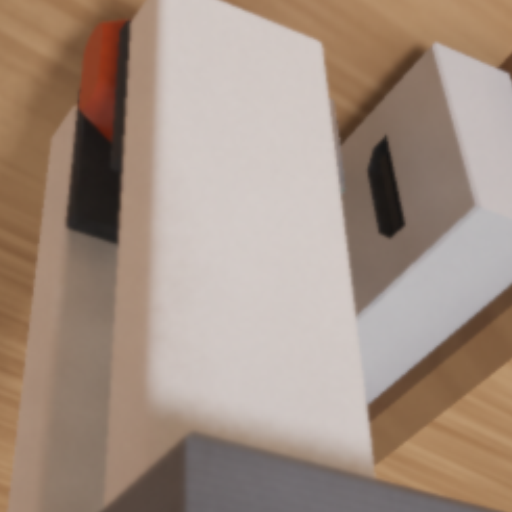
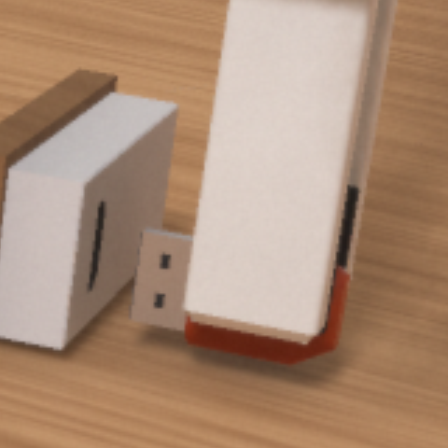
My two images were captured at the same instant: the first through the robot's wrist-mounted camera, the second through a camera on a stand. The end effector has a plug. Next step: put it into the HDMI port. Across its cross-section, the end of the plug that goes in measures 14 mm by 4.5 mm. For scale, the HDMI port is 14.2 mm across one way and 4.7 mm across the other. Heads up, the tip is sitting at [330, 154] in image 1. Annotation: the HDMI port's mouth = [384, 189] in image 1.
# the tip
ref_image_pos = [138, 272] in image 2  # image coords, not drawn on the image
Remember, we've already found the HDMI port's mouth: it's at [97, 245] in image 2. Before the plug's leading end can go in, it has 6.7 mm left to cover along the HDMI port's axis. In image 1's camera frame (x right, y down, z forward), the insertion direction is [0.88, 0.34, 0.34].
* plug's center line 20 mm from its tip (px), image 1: [181, 99]
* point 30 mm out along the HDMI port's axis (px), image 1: [158, 106]
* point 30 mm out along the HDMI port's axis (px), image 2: [291, 282]
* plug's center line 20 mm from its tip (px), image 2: [267, 297]
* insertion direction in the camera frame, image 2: [-0.94, -0.19, 0.28]
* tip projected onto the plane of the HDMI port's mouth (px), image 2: [95, 264]
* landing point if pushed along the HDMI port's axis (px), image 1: [377, 172]
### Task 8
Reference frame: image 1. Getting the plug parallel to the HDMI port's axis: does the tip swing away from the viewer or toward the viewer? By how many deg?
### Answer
0.0 degrees
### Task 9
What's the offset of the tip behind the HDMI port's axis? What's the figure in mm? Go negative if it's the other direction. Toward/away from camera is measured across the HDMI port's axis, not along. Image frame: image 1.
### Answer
2.8
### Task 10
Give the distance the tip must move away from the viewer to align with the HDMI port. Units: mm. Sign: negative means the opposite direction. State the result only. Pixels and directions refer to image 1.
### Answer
-2.8
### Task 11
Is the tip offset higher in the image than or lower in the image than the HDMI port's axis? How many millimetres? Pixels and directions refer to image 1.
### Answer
1.7 mm higher
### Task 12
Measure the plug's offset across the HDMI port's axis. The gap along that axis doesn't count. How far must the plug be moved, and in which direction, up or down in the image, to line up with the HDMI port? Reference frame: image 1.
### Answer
1.7 mm down
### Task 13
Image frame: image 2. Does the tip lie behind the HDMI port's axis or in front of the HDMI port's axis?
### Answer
behind
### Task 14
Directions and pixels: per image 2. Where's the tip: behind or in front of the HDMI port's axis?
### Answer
behind
